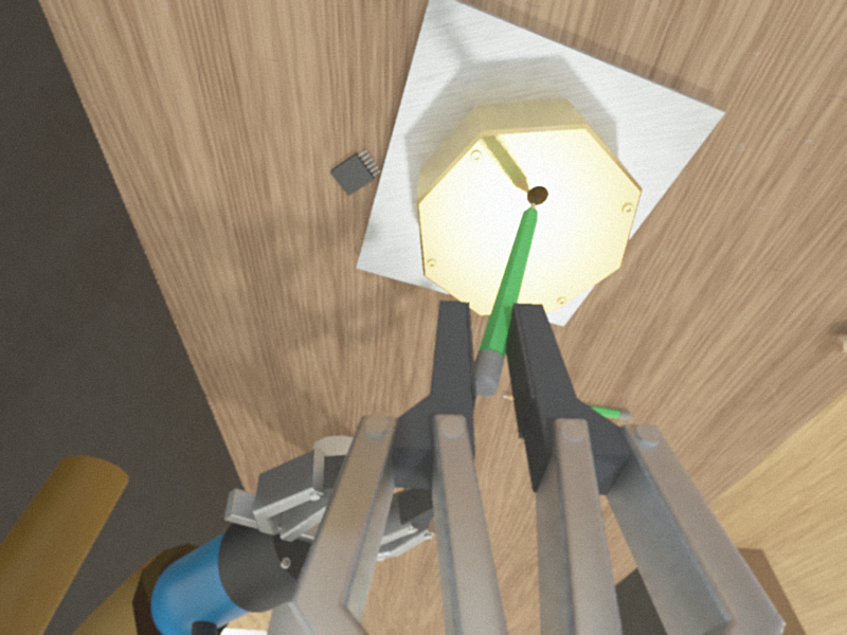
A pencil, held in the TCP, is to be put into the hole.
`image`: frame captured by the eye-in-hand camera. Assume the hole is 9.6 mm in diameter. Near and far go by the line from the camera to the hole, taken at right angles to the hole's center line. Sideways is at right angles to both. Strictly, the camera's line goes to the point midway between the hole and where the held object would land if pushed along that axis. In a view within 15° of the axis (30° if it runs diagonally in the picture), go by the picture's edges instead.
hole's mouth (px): (537, 195)
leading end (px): (533, 204)
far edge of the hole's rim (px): (540, 204)
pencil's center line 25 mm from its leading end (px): (526, 228)
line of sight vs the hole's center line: 29°
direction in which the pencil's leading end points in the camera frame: [0.30, -0.59, 0.75]
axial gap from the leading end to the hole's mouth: 4 mm
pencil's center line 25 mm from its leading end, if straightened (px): (543, 233)
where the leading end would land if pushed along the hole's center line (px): (532, 200)
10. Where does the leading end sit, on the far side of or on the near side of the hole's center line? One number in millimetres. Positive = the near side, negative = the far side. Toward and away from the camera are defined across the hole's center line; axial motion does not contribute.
-1
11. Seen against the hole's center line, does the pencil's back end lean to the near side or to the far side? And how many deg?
near side, 10°
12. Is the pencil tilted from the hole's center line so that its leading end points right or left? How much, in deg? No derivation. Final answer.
right, 12°
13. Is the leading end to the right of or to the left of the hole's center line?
left
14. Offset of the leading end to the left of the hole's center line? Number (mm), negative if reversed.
3
